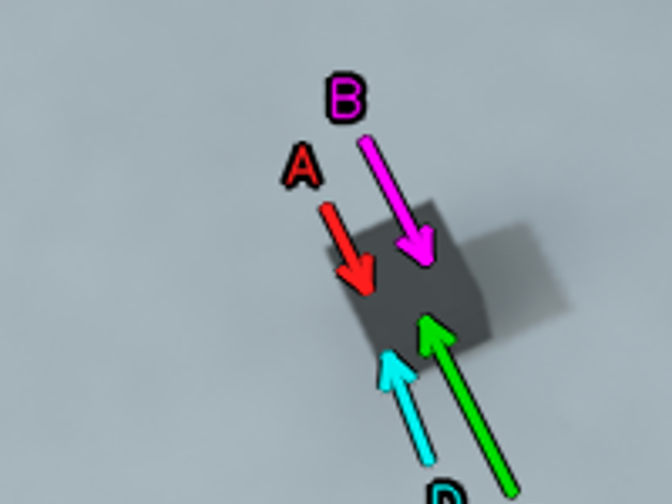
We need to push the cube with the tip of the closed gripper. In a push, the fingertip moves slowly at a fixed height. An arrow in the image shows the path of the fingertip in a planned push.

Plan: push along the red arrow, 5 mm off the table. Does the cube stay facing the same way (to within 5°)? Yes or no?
No
